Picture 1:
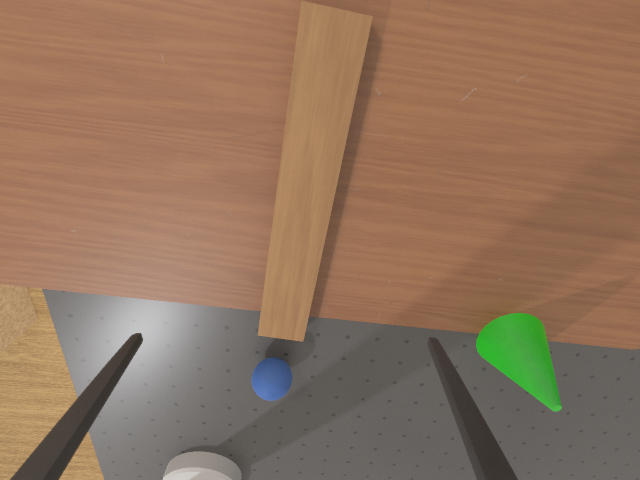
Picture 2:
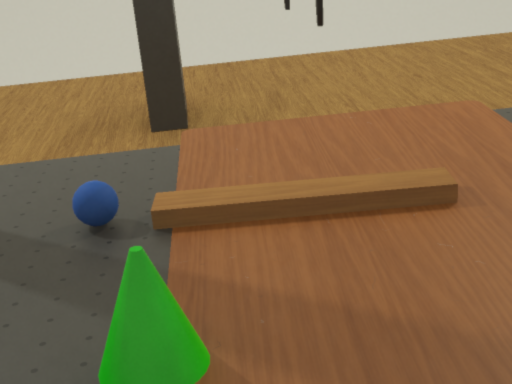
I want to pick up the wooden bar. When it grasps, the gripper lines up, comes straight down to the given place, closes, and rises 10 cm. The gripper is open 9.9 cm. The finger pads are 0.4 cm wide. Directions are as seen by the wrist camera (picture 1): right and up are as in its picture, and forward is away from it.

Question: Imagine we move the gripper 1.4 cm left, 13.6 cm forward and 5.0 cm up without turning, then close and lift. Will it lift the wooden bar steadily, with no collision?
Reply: Yes

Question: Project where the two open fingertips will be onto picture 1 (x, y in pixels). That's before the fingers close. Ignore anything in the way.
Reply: (217, 217) and (351, 219)

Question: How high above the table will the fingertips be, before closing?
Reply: 0.8 cm

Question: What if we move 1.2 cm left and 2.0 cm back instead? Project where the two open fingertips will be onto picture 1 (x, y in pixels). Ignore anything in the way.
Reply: (64, 356) and (409, 361)

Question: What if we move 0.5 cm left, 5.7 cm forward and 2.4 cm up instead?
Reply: (190, 257) and (384, 260)

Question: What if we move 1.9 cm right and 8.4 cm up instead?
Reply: (196, 93) and (481, 99)

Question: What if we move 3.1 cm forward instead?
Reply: (179, 316) and (405, 320)

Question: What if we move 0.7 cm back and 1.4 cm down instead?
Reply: (131, 385) and (434, 389)

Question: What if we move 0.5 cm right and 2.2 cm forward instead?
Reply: (182, 321) and (424, 325)
